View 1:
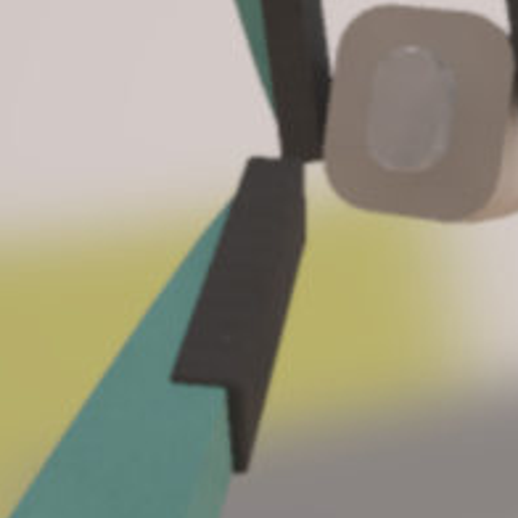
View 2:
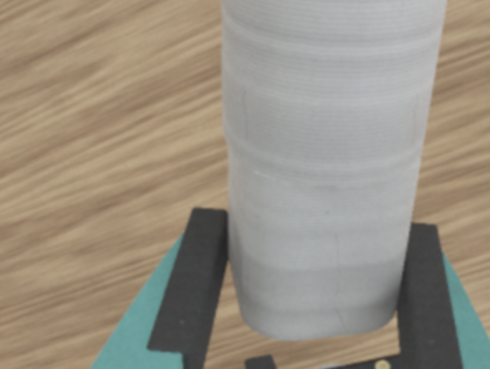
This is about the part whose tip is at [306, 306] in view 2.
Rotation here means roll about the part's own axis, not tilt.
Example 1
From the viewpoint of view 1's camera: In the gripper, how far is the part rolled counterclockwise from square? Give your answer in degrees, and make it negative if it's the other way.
-15
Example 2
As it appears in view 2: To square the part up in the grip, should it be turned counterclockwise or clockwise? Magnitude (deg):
15° clockwise
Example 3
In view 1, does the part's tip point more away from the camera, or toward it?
toward
